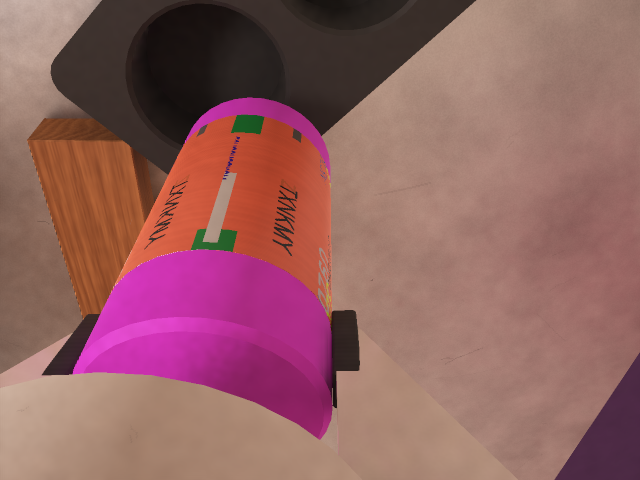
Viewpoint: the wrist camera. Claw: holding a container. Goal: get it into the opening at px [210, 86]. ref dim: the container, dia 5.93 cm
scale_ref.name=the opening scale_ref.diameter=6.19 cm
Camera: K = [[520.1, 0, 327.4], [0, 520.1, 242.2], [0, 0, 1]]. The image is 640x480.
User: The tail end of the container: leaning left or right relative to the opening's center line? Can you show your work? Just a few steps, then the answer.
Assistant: Leading end at [258, 165]
50 mm back along its center line: [242, 237]
If it were straight, that would be at [258, 237]
The difference has a component of 15.8 px left
At about 3.03 px/mm, that's 15.8 / 3.03 = 5.2 mm
Its tail end leans asin(5.2 / 50) = 6° that way, so its leading end points right
Final answer: Left
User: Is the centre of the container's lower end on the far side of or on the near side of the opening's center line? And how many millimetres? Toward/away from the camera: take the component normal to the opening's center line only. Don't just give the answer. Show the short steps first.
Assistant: Leading end at [258, 165], opening at [210, 86]
Gap along the axis ≈ 19.7 mm
Pushed straight in, it lands at [257, 144]
Its miss has a component of 51.2 px to the far side
Scale that way ≈ 2.22 px/mm
Offset = 51.2 / 2.22 = 23.1 mm
Final answer: 23.1 mm to the far side
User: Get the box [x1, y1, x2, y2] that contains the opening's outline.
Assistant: [130, 5, 285, 154]
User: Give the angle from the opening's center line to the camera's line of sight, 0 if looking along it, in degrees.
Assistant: 21
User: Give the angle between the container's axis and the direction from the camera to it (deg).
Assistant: 29
